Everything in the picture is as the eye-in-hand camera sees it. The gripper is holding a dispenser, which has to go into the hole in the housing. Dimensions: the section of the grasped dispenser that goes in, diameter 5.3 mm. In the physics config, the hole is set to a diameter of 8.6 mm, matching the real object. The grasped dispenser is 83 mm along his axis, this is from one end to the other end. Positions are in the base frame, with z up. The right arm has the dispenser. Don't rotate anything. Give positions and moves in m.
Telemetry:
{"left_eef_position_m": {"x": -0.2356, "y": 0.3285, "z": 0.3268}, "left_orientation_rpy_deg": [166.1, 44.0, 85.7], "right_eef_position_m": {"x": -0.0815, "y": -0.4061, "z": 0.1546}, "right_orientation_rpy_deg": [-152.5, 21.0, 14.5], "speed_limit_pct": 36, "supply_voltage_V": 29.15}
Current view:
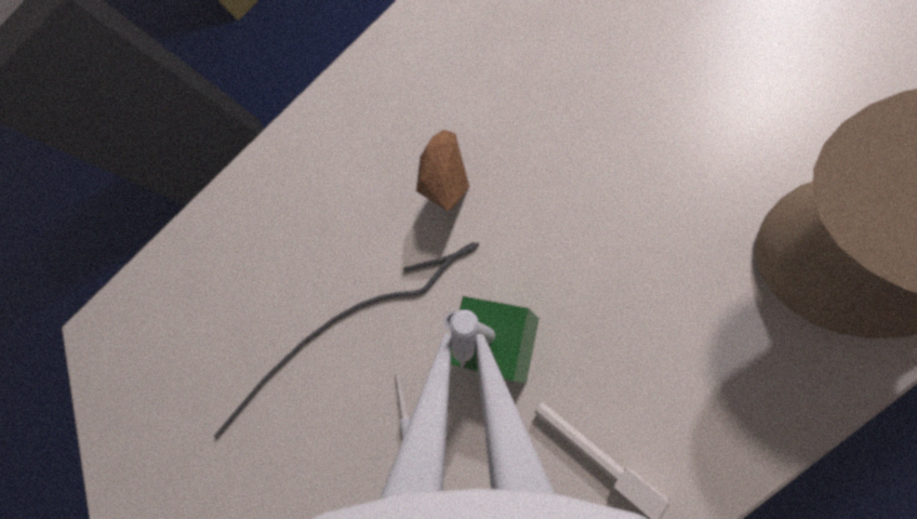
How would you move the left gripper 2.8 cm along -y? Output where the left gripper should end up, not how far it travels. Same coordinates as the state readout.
{"x": -0.2356, "y": 0.3005, "z": 0.3268}
